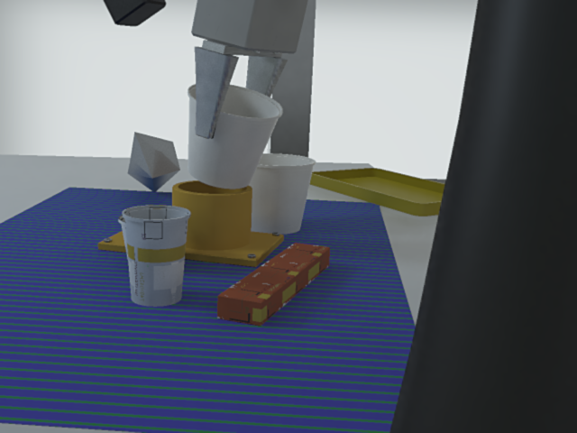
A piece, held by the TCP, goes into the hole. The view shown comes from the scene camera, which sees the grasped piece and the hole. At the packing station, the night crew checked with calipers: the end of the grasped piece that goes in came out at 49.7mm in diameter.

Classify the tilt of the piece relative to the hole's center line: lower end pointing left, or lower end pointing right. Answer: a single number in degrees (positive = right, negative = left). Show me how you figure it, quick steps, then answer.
Lower end at (219, 174)
50 mm back along its center line: (232, 113)
If it were straight, that would be at (220, 109)
The difference has a component of 11.7 px right
At about 1.33 px/mm, that's 11.7 / 1.33 = 8.8 mm
Its top leans asin(8.8 / 50) = 10° that way, so its lower end points left
Final answer: -10
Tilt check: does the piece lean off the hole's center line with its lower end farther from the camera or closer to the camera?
farther
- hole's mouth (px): (212, 187)
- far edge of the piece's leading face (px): (221, 161)
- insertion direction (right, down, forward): [-0.04, 0.97, 0.22]
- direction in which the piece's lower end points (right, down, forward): [-0.24, 0.87, 0.43]
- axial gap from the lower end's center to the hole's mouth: 10.8 mm
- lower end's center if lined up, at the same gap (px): (212, 173)
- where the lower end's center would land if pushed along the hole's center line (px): (219, 187)
